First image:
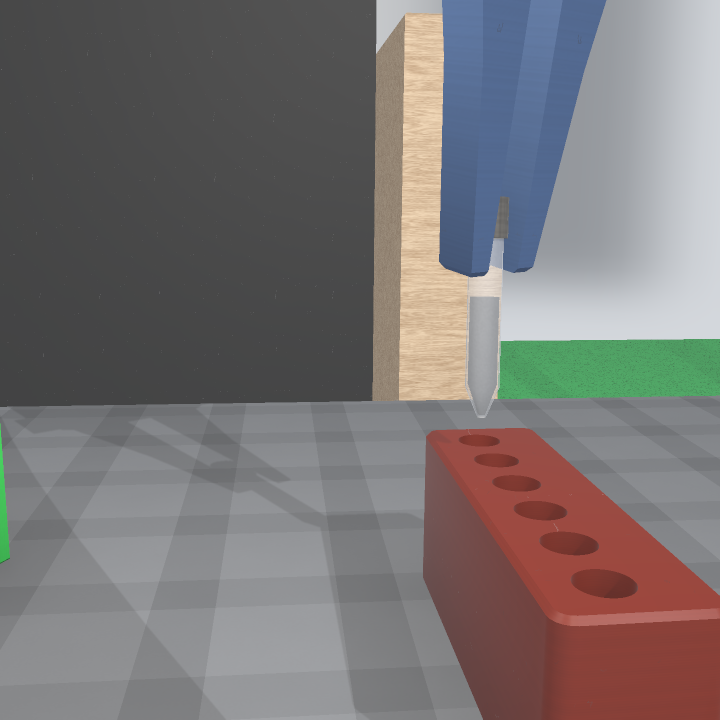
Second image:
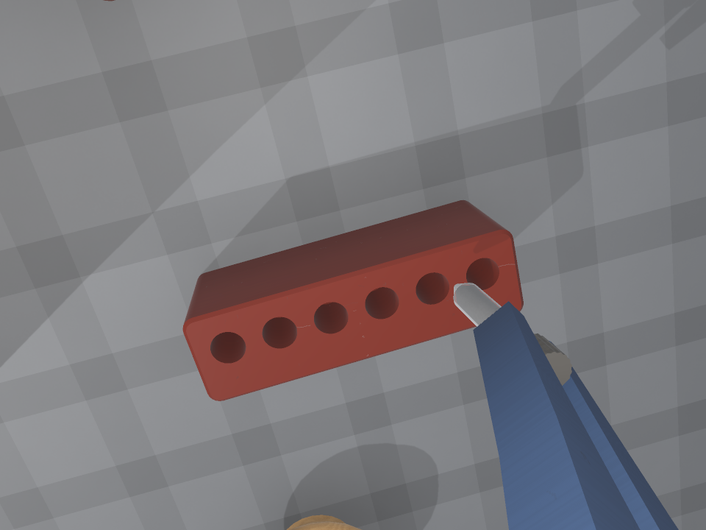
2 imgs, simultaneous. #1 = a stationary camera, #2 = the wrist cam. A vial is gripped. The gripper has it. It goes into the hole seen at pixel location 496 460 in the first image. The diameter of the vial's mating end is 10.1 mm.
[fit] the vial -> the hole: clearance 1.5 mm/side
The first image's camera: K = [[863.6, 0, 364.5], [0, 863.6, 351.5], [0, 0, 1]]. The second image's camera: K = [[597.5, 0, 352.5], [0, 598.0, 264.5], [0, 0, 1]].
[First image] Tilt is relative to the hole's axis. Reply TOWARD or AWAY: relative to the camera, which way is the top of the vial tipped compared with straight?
AWAY
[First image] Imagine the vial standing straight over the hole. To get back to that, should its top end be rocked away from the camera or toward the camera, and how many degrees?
Toward the camera, 5 degrees.
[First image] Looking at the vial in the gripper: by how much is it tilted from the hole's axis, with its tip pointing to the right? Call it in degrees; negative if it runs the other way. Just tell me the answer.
0
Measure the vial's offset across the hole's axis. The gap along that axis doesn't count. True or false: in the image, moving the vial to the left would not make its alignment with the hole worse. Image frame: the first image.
False
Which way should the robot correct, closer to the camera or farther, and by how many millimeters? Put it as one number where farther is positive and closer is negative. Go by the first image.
-5.8 mm
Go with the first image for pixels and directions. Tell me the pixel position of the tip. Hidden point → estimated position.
(481, 417)
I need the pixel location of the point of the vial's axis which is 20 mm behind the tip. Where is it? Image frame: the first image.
(483, 350)
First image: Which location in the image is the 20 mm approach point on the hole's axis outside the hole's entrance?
(498, 393)
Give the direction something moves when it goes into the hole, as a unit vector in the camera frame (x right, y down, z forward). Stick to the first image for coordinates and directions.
[-0.01, 0.98, 0.19]
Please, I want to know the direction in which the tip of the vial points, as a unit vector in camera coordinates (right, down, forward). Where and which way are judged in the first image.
[-0.01, 0.99, 0.10]
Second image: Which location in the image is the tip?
(457, 287)
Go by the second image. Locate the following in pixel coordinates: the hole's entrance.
(432, 288)
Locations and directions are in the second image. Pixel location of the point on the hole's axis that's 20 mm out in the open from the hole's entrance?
(447, 309)
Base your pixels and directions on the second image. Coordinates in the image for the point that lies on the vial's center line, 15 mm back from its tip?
(473, 302)
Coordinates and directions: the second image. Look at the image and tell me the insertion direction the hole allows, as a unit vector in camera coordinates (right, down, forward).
[-0.13, -0.33, 0.93]
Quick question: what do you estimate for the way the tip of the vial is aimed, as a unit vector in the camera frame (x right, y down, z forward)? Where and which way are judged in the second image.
[-0.22, -0.32, 0.92]
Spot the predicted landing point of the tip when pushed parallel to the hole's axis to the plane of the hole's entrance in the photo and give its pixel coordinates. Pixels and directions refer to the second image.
(448, 276)
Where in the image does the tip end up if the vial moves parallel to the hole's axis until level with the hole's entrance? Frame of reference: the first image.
(480, 453)
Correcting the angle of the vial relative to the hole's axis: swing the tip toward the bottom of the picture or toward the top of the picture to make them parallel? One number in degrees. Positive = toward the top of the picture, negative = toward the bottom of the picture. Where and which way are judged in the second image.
0
